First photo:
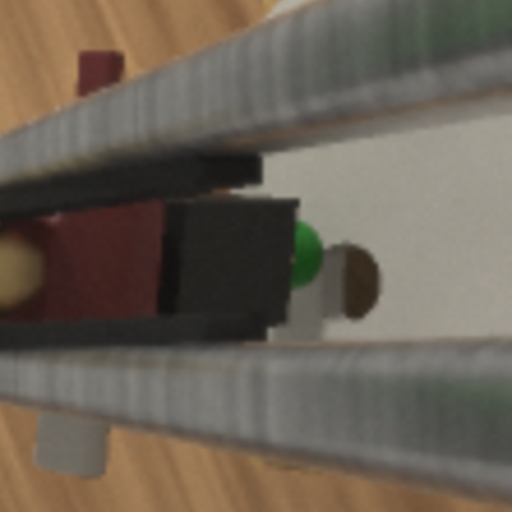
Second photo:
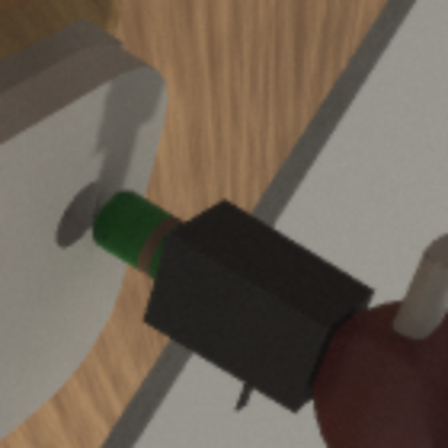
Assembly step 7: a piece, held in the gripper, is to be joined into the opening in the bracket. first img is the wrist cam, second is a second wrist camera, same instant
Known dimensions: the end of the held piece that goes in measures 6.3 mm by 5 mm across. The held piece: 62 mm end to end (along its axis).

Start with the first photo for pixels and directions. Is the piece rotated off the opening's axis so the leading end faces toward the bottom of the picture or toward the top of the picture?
up

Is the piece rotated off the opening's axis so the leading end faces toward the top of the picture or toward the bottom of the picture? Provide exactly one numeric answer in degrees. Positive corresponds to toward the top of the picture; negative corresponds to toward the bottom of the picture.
2
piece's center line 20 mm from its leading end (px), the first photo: (166, 262)

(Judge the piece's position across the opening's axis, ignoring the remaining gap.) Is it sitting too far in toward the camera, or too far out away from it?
Too far out away from it

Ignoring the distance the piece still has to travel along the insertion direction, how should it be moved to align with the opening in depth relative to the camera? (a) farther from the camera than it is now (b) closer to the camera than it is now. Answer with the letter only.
b

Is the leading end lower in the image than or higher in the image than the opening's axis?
higher

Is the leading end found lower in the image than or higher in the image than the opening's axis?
higher
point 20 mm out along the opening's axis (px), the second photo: (270, 327)
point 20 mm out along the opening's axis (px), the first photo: (208, 283)
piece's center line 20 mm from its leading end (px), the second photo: (290, 324)

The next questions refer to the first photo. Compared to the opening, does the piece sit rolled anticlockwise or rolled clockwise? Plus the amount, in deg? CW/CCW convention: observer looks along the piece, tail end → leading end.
5 degrees clockwise

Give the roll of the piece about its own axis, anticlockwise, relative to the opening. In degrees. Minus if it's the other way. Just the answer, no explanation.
-5
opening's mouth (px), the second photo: (81, 214)

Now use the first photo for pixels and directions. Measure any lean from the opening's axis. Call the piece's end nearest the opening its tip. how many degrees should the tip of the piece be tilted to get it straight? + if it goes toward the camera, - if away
+3°

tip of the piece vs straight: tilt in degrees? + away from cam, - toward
+3°
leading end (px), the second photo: (113, 216)
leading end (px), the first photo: (292, 254)
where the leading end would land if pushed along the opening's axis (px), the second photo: (106, 212)
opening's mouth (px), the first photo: (343, 283)
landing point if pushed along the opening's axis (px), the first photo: (296, 254)
